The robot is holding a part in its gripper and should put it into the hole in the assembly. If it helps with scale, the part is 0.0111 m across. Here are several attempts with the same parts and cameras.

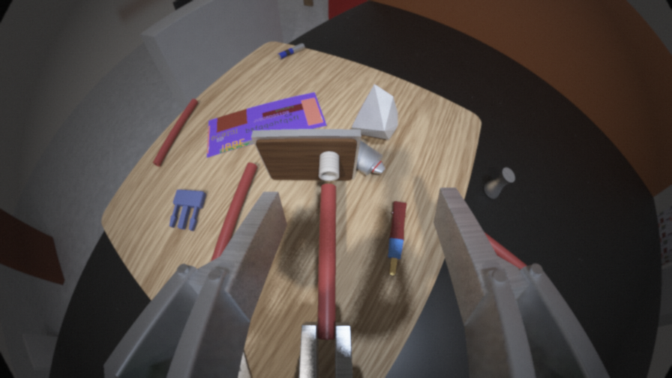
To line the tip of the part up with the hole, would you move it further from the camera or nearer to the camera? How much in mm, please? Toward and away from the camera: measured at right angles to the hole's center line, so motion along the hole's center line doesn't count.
0.0 mm

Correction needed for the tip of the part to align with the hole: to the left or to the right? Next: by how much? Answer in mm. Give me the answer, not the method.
0.0 mm

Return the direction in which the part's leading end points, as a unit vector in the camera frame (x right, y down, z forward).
[0.00, -0.89, 0.45]

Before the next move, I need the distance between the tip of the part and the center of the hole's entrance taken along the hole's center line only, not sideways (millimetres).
9.1 mm

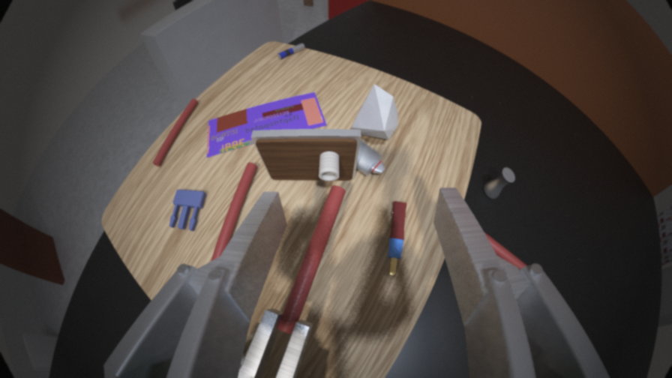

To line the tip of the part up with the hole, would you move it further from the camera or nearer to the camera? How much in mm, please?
Nearer, 0.5 mm

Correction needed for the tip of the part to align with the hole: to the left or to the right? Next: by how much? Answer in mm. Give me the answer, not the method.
Left, 7.1 mm

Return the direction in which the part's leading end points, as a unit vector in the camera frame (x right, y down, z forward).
[0.32, -0.84, 0.44]

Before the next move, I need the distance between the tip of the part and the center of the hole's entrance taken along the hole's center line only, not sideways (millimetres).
10.6 mm

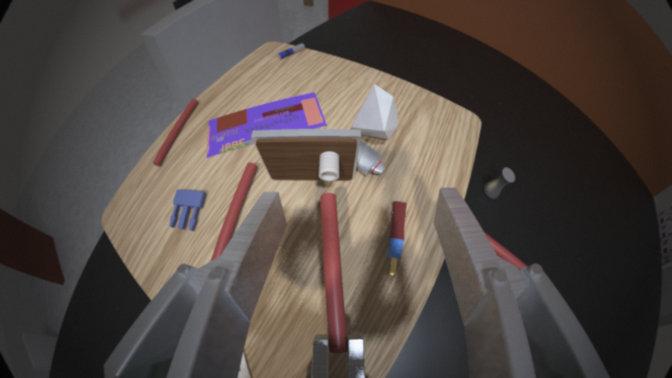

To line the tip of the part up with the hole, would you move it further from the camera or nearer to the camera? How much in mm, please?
Further, 2.4 mm

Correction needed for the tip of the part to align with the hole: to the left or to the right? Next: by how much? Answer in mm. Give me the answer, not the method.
Right, 0.1 mm

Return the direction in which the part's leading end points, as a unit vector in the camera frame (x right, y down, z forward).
[-0.07, -0.89, 0.44]

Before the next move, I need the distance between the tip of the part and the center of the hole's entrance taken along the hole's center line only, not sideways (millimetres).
17.4 mm

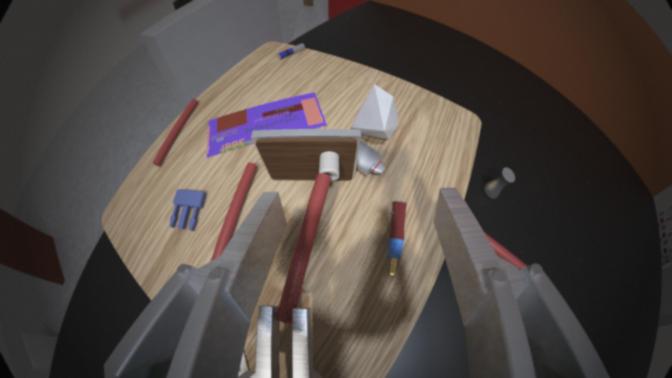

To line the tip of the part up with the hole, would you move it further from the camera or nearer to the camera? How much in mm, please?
Further, 1.2 mm

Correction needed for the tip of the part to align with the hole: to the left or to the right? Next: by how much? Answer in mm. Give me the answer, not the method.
Right, 3.6 mm

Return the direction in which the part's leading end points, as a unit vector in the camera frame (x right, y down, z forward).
[0.22, -0.87, 0.44]

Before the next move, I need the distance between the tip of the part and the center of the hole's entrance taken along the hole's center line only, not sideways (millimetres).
1.7 mm

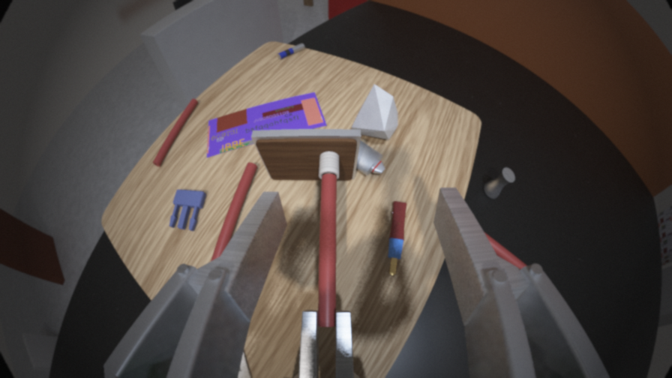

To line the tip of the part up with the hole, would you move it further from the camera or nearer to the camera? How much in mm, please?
Nearer, 0.2 mm

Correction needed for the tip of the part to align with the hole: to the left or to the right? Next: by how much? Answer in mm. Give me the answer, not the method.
Left, 0.2 mm

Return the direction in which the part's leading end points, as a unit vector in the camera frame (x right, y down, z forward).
[0.00, -0.90, 0.45]

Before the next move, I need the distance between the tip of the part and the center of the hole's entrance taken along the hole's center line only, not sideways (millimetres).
0.9 mm

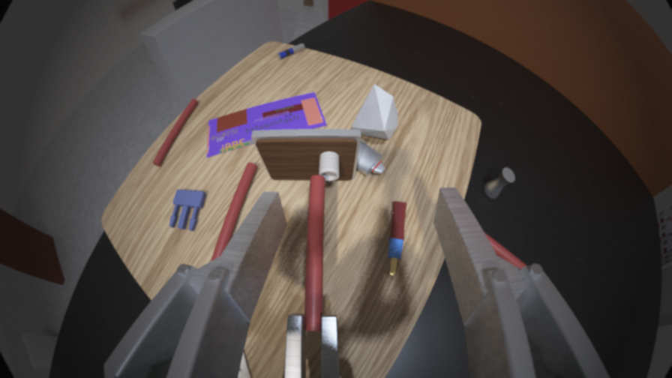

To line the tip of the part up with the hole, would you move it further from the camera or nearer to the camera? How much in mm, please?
Further, 1.7 mm

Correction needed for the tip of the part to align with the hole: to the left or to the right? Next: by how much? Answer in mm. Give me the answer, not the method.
Right, 8.1 mm

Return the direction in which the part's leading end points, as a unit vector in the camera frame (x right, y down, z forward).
[0.00, -0.89, 0.45]

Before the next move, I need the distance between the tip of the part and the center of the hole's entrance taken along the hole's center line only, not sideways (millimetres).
3.5 mm

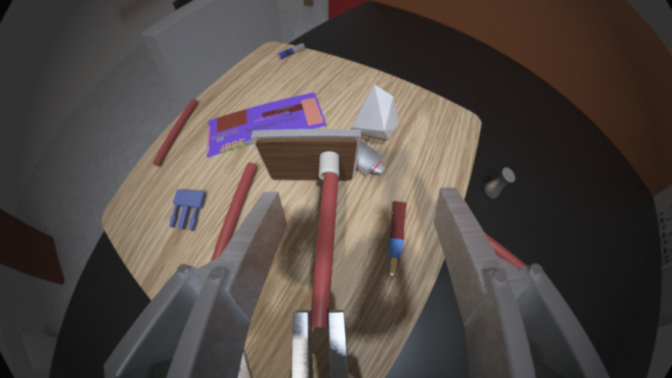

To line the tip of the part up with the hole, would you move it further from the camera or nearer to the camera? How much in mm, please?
Further, 0.7 mm

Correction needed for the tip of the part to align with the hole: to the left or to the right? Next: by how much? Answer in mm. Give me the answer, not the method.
Left, 1.7 mm

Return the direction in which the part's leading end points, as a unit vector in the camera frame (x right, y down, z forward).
[0.06, -0.87, 0.50]

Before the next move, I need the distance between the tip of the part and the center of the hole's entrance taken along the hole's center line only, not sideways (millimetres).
1.0 mm

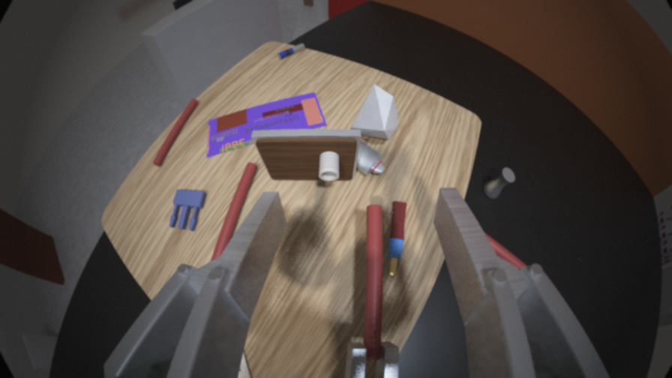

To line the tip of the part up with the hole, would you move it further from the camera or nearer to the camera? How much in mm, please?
Nearer, 3.6 mm

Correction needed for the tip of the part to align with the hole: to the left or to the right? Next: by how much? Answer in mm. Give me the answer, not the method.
Left, 32.1 mm

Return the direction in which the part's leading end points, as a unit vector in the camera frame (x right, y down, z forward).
[0.04, -0.89, 0.45]

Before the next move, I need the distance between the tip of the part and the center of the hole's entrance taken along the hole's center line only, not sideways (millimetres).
24.1 mm
